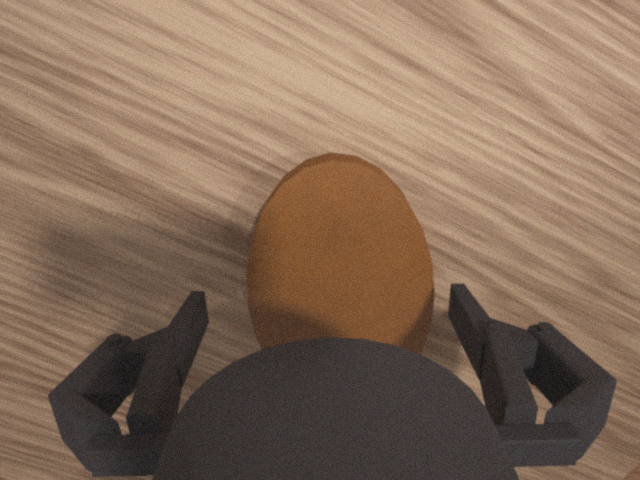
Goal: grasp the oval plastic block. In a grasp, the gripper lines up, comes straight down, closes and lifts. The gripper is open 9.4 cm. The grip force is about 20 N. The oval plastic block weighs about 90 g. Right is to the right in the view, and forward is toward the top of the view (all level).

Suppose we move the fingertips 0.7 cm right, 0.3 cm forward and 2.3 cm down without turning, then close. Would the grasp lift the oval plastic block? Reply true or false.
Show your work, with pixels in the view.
Open fingertips: (234, 273) and (452, 267)
Their height above the table: 0.4 cm
Way in: clear.
The fingers overlap it by 1.0 cm from their tips.
Width at the pads: 7.7 cm
Once gripped, the pads press on it about 5° from head-on.
Weight: about 90 g
Center of mass: (340, 292), 0.9 cm horizontally from the middle of where it's gripped
The pads can hold that.
Answer: true

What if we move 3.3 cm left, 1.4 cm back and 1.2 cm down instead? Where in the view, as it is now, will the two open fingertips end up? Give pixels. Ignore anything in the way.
(138, 321) and (359, 315)

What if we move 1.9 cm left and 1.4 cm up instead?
(144, 326) and (404, 319)

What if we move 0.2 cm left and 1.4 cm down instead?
(209, 289) and (435, 283)

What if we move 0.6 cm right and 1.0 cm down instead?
(226, 294) and (457, 288)

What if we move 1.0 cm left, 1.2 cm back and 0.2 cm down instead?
(187, 329) and (420, 323)
